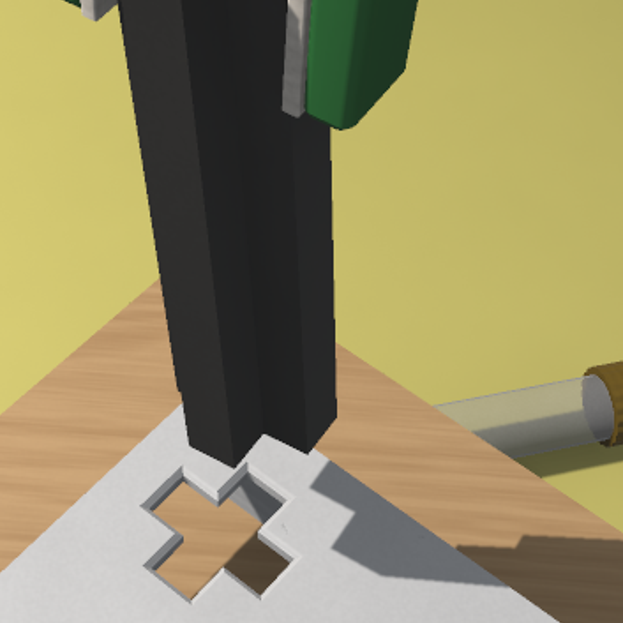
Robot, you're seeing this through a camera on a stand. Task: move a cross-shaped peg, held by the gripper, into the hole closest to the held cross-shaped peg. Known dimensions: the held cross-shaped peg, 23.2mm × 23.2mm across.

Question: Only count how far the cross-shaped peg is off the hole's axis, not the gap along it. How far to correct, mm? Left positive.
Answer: 4.9 mm
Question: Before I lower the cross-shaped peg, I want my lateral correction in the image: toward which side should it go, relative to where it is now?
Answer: The left.
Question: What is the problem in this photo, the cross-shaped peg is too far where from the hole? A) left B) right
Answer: B
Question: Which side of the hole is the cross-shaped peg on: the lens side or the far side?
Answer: the far side
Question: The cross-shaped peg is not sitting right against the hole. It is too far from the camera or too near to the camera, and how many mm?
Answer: Too far from the camera, by 8.0 mm.
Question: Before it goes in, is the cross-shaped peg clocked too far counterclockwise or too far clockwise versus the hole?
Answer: counterclockwise
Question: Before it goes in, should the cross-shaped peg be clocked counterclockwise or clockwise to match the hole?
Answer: clockwise
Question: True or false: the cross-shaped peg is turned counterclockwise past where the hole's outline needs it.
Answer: True
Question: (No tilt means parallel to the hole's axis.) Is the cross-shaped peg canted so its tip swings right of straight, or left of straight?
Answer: Right
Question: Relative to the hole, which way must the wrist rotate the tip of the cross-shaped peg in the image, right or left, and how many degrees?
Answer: Left, 5 degrees
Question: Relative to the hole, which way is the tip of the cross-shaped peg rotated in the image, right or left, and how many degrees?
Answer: Right, 5 degrees
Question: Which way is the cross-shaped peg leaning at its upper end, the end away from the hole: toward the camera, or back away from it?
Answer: Back away from it
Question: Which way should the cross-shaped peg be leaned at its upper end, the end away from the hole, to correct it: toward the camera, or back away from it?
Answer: Toward the camera
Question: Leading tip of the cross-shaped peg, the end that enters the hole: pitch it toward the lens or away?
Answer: Away
